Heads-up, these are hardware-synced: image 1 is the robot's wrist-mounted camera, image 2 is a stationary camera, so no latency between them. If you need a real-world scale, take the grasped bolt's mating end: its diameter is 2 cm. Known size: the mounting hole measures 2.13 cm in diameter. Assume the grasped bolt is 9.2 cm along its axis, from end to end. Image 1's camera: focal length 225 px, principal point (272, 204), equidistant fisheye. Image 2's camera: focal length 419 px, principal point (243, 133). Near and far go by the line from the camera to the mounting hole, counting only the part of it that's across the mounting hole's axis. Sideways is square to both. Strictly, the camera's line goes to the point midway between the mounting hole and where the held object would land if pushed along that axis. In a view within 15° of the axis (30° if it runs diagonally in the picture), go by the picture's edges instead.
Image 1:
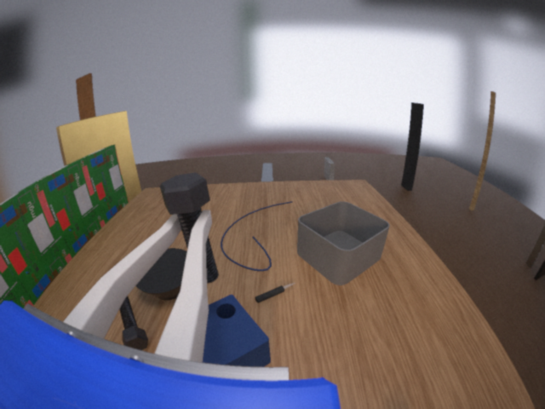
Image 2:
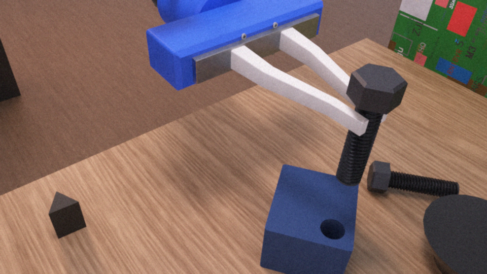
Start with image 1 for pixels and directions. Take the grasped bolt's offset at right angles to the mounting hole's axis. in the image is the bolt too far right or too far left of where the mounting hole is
too far left
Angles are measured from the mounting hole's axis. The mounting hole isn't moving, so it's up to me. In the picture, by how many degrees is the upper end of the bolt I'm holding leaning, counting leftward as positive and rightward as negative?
2.3°
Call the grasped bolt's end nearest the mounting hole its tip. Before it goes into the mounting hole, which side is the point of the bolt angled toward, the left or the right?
It's angled toward the right.
